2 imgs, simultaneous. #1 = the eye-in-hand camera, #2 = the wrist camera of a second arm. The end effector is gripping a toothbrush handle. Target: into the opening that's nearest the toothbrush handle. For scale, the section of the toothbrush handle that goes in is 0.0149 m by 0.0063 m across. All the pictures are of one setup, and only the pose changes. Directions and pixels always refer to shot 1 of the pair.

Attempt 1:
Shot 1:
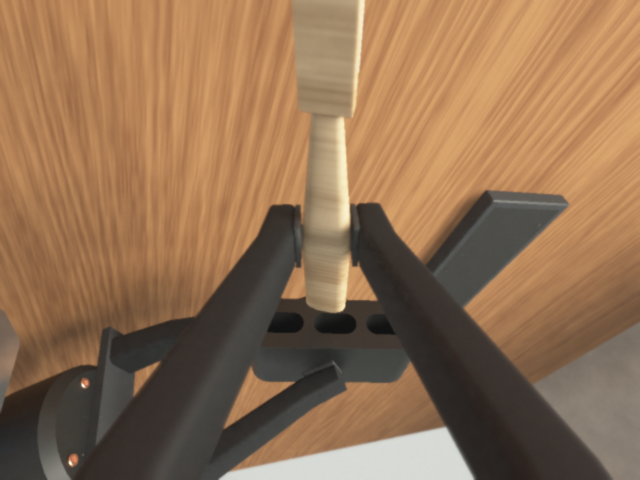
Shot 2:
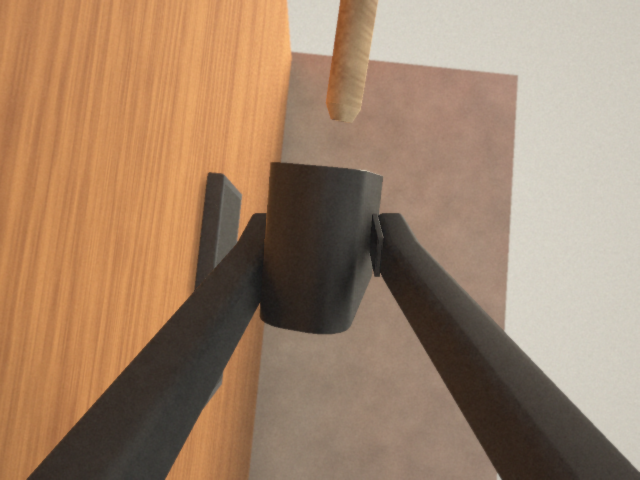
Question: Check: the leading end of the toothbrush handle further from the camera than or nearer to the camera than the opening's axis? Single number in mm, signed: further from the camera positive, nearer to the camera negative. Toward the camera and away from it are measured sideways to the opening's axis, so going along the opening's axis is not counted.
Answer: -1.1

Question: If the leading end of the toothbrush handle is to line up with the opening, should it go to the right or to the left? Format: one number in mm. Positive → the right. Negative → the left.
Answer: 5.1

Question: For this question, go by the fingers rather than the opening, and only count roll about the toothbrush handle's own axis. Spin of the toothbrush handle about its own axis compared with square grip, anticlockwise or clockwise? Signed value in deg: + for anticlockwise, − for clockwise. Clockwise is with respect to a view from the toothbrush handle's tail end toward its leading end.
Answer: -14
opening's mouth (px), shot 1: (335, 323)
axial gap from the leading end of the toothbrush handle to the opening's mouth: 13.5 mm

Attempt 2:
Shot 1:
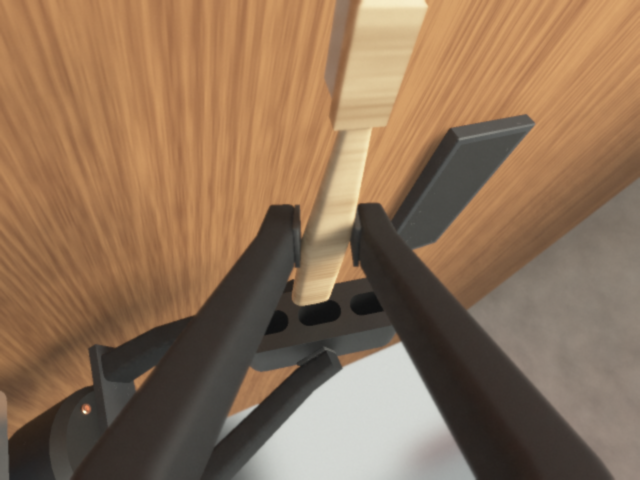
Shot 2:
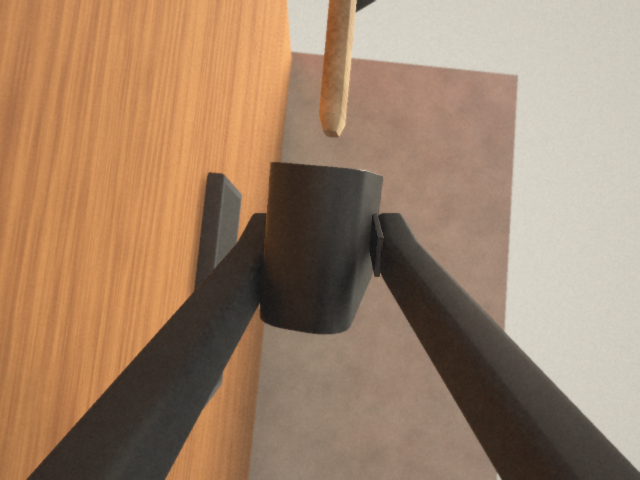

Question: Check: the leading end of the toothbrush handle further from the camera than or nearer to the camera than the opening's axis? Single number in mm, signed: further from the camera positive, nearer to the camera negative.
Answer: 2.0

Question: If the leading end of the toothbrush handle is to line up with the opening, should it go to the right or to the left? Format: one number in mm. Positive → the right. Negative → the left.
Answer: 4.0

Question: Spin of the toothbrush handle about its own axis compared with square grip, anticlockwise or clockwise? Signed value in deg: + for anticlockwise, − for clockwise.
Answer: 13
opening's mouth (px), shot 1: (319, 312)
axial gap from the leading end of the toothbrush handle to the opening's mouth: 10.0 mm

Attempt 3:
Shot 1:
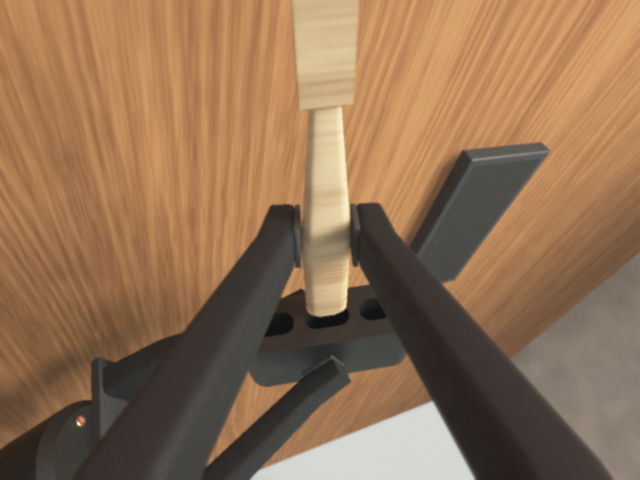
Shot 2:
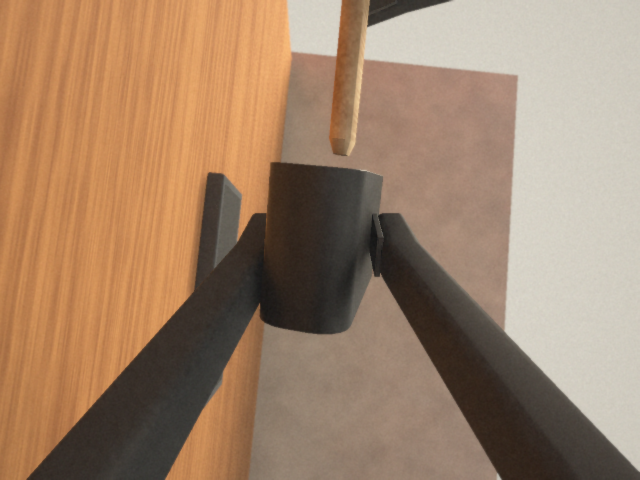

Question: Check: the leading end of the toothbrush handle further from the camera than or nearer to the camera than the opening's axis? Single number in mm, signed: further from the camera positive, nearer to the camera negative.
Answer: -0.1

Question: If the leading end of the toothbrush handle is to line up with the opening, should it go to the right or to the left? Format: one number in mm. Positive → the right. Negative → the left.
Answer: 0.1

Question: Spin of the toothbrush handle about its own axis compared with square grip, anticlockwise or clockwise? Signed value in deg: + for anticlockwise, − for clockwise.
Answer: 8
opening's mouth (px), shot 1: (326, 316)
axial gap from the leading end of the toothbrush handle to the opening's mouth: 4.6 mm

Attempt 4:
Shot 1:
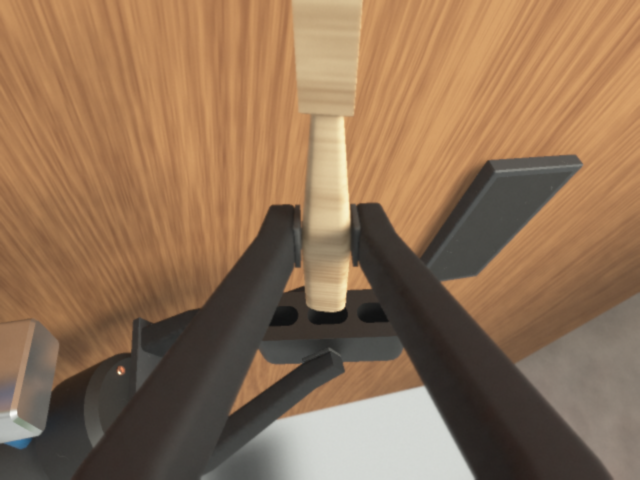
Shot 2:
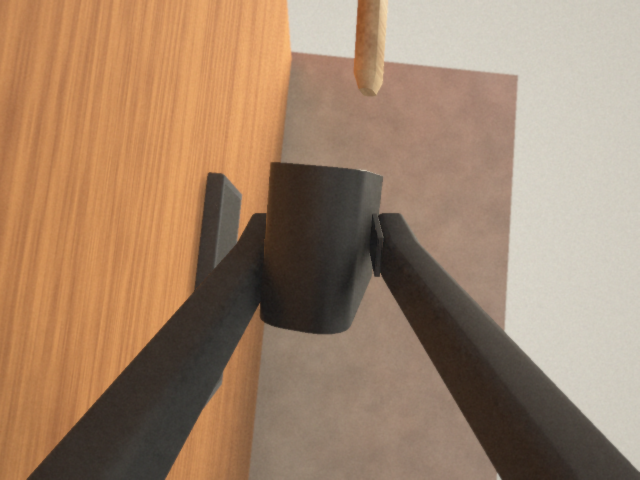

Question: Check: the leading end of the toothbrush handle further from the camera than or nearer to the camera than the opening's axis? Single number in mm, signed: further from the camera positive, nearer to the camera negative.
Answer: -5.9

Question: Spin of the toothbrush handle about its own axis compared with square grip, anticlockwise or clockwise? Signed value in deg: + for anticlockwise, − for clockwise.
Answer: -7
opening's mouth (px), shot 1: (327, 314)
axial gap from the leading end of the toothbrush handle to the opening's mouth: 22.6 mm
